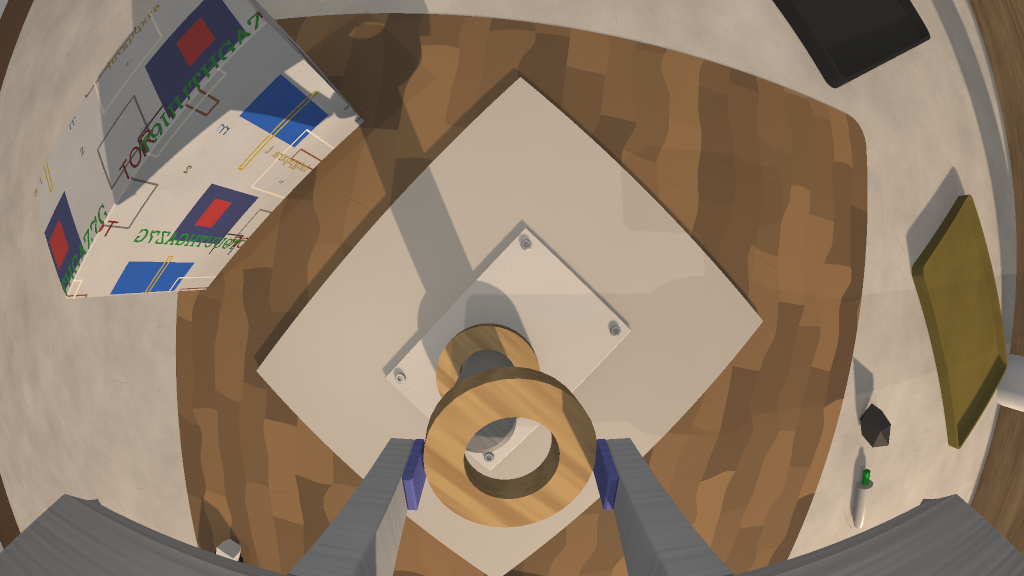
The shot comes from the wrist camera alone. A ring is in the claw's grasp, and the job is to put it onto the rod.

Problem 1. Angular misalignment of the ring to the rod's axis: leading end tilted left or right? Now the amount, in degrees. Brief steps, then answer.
Leading end at (507,442)
10 mm back along its center line: (512,460)
If it were straight, that would be at (507,458)
The difference has a component of 5.3 px right
At about 4.07 px/mm, that's 5.3 / 4.07 = 1.3 mm
Its back end leans asin(1.3 / 10) = 7° that way, so its leading end points left
Answer: Left, 7 deg

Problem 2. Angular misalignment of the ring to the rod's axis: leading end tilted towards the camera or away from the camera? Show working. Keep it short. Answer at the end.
Leading end at (507,442)
10 mm back along its center line: (512,460)
If it were straight, that would be at (507,458)
The difference has a component of 2.4 px away from the camera
At about 3.58 px/mm, that's 2.4 / 3.58 = 0.7 mm
Its back end leans asin(0.7 / 10) = 4° that way, so its leading end points towards the camera
Answer: Towards

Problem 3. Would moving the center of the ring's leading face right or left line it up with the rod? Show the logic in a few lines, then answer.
Leading end at (507,442), rod at (478,421)
Gap along the axis ≈ 11.2 mm
Pushed straight on, it lands at (507,427)
Its miss has a component of 29.8 px right
Scale that way ≈ 3.42 px/mm
Offset = 29.8 / 3.42 = 8.7 mm
Answer: Left

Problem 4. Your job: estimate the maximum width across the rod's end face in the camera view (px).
62 px

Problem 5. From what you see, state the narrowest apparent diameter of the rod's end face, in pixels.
56 px

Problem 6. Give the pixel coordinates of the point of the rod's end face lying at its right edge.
(509,425)

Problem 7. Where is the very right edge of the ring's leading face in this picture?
(585,444)

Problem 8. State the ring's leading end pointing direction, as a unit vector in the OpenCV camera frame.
[-0.12, -0.11, 0.99]

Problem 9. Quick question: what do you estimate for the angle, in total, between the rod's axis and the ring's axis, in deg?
8 deg
